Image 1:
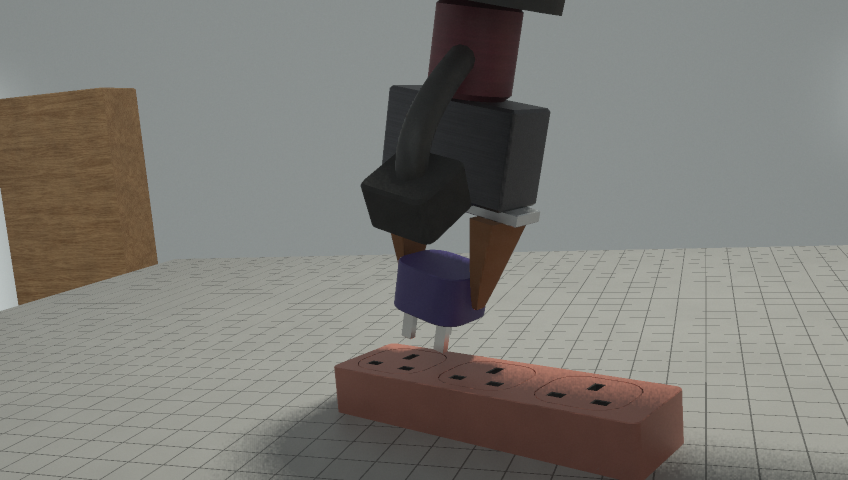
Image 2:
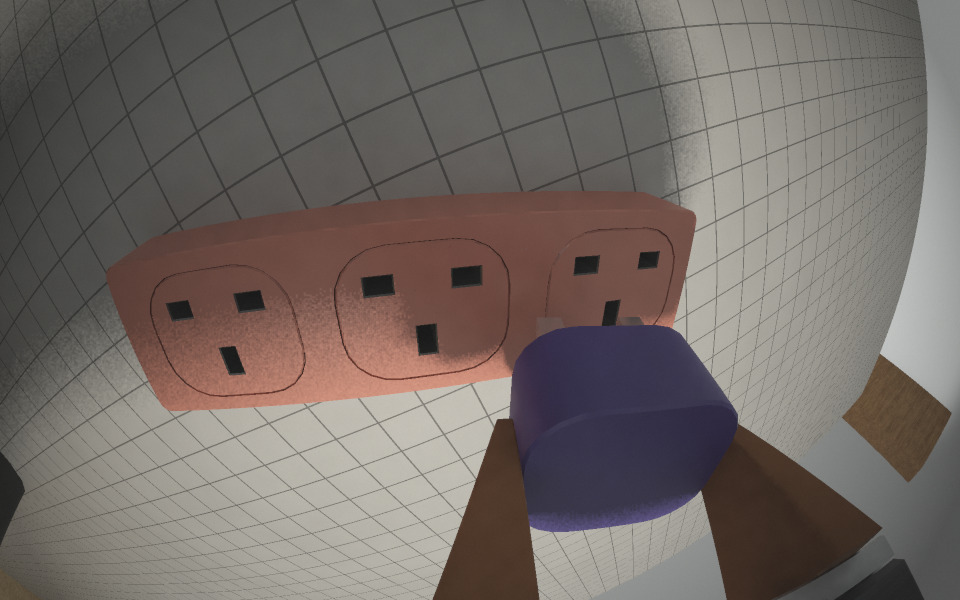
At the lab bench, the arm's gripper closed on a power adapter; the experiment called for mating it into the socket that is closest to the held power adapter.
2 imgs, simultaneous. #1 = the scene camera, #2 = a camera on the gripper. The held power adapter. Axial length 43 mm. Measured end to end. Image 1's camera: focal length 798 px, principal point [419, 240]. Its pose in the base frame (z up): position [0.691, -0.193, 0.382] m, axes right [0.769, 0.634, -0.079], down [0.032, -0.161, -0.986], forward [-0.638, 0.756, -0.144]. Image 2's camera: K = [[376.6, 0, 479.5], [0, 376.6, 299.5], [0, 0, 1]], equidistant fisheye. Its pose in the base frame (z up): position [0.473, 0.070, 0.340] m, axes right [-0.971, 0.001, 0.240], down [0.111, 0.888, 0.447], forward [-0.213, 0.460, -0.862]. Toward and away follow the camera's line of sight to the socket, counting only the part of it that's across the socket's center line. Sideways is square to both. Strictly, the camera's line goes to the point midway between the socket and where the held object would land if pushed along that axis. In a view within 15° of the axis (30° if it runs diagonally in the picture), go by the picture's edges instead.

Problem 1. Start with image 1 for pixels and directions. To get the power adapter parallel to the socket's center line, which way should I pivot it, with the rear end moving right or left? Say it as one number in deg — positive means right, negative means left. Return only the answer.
-11

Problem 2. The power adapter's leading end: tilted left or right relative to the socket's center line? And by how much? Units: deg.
11° left

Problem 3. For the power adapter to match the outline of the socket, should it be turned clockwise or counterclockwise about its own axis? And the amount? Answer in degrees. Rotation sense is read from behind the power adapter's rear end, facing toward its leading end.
0°

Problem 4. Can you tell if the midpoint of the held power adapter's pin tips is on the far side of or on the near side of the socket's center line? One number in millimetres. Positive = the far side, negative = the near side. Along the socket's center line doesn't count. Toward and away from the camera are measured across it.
-0.4

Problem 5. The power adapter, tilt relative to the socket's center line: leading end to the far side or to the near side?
Far side

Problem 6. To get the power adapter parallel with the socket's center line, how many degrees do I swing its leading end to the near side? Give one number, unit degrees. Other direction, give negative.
9
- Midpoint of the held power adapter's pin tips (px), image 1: [435, 339]
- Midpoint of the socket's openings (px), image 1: [402, 360]
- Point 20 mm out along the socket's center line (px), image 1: [399, 324]
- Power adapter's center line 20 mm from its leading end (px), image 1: [439, 305]
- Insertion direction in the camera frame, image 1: [0.08, 0.99, 0.14]
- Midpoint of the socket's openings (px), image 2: [614, 292]
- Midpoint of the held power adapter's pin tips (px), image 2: [583, 352]
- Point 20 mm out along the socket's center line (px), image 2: [654, 325]
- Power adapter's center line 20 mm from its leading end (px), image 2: [601, 401]
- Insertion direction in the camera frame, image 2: [-0.24, -0.45, 0.86]
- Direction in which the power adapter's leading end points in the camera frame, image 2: [0.00, -0.47, 0.88]
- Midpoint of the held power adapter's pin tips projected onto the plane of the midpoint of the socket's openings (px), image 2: [567, 333]
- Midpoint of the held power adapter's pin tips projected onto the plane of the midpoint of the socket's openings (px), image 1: [436, 357]

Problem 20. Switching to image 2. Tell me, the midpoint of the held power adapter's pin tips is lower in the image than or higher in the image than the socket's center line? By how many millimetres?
18.5 mm lower

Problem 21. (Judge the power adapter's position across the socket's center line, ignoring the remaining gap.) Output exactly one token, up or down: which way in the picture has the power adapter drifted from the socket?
down
